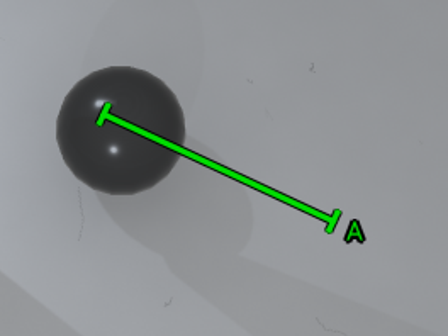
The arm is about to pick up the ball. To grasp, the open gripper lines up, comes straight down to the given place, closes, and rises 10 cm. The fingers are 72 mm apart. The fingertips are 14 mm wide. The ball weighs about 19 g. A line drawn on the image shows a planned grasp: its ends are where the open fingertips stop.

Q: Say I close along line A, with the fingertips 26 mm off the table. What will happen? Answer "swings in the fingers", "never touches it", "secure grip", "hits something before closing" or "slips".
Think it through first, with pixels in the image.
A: Open fingertips: (103, 114) and (333, 221)
Way in: a finger hits the ball at (102, 96).
Answer: hits something before closing
